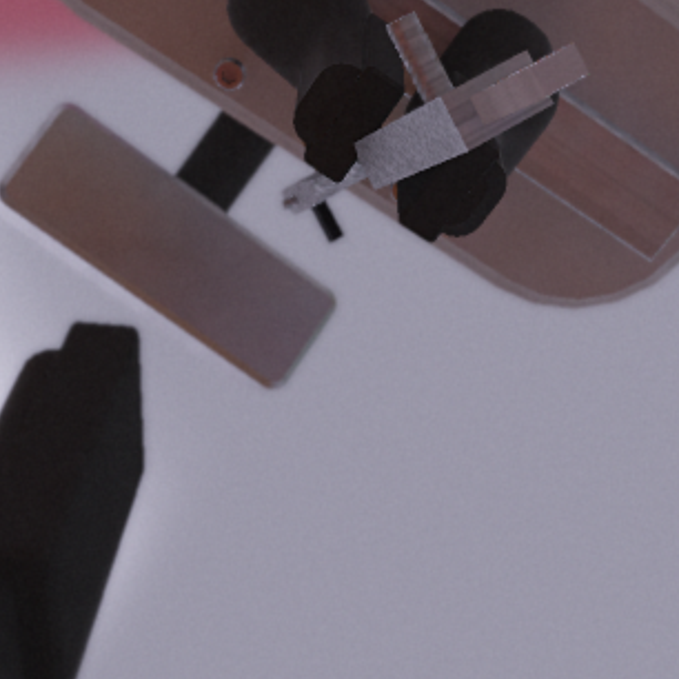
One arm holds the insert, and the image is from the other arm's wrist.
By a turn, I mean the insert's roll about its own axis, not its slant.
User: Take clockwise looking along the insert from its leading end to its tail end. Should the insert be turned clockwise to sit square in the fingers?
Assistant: no
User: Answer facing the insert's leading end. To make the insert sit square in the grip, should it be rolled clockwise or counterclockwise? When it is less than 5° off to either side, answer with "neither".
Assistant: counterclockwise
